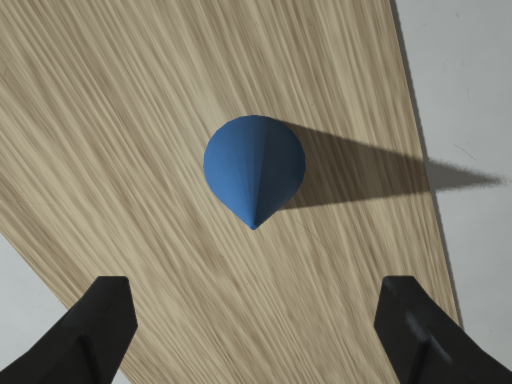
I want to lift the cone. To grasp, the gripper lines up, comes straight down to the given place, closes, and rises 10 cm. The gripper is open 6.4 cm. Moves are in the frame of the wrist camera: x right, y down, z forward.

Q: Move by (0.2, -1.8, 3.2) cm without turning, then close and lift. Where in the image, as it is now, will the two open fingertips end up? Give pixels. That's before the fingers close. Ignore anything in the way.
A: (175, 222) and (346, 222)

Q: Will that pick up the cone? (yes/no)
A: yes
